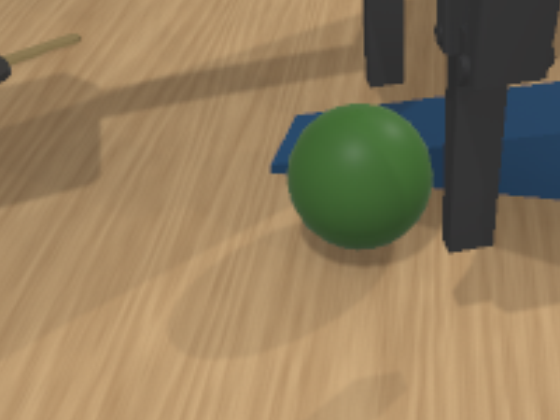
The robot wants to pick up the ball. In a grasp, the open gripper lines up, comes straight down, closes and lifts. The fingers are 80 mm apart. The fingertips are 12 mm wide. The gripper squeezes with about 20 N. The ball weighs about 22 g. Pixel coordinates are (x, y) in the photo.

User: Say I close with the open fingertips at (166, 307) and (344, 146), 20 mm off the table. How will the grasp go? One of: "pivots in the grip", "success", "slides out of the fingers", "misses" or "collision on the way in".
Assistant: collision on the way in
